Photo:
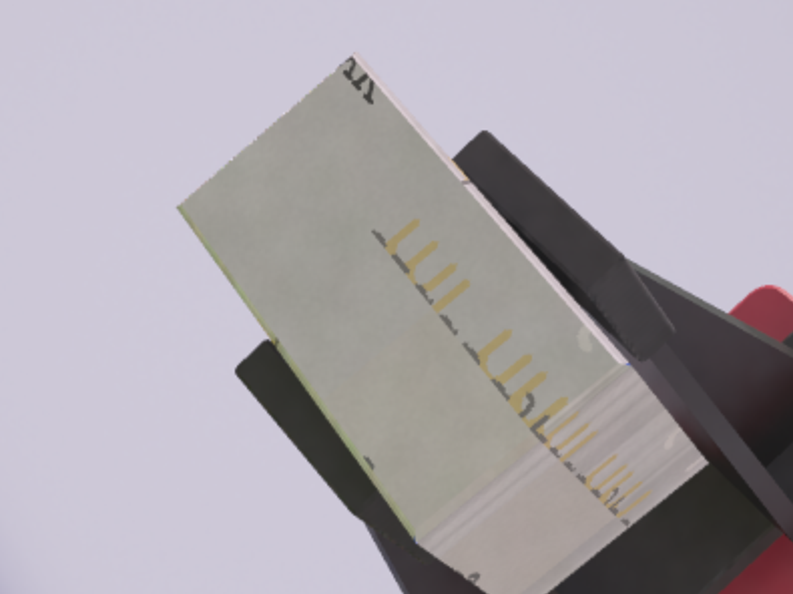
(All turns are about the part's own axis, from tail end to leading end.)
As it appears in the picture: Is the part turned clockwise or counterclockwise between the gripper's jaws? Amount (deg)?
clockwise, 4 degrees
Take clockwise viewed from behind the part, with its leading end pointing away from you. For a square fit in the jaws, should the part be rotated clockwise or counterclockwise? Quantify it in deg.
clockwise, 4 degrees
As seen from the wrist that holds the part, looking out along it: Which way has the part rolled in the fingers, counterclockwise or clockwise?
counterclockwise
